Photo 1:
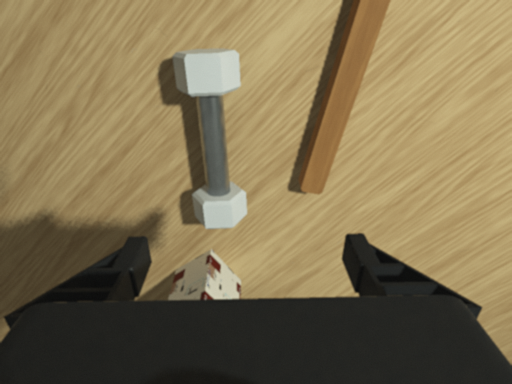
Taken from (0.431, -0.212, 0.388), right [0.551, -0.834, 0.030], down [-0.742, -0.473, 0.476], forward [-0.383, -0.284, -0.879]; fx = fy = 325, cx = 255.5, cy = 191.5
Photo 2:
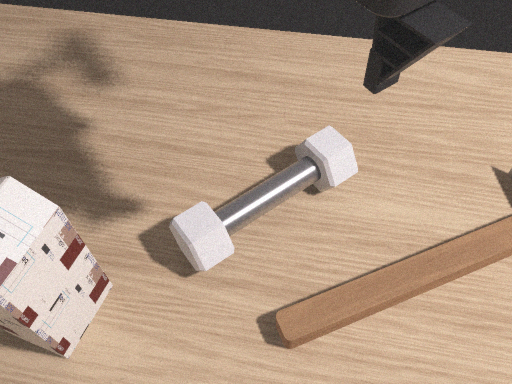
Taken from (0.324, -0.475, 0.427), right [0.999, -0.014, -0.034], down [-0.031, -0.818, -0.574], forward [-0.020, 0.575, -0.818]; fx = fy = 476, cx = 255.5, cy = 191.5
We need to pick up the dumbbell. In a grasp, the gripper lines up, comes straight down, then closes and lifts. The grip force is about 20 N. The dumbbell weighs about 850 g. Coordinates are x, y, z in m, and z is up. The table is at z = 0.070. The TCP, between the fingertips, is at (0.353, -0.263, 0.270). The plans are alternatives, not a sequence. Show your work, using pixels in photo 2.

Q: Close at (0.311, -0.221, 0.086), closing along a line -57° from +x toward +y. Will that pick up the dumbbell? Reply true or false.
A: Open fingertips: (224, 149) and (279, 213)
Their height above the table: 0.016 m
Way in: clear.
The fingers overlap it by 0.020 m from their tips.
Width at the pads: 0.023 m
Once gripped, the pads press on it head-on.
Weight: about 850 g
Center of mass: (266, 196), 0.001 m horizontally from the middle of where it's gripped
The pads can hold that.
Answer: true

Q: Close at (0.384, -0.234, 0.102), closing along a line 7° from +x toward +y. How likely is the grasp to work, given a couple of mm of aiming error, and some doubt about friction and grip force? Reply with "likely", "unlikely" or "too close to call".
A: Open fingertips: (284, 184) and (386, 170)
Their height above the table: 0.032 m
Way in: a finger hits the dumbbell at (275, 183).
Answer: unlikely

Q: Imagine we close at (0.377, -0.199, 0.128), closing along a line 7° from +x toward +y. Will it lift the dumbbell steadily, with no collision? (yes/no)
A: Open fingertips: (275, 133) and (377, 120)
Their height above the table: 0.058 m
Way in: clear.
Between the pads: nothing. They close 0.010 m short of it.
Answer: no

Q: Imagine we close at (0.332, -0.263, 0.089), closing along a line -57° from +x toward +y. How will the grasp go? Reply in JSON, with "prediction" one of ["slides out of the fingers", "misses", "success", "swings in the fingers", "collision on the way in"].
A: Open fingertips: (247, 181) and (308, 254)
Their height above the table: 0.019 m
Way in: clear.
The fingers overlap it by 0.017 m from their tips.
Width at the pads: 0.023 m
Once gripped, the pads press on it head-on.
Weight: about 850 g
Center of mass: (266, 196), 0.003 m horizontally from the middle of where it's gripped
The pads can hold that.
Answer: {"prediction": "success"}
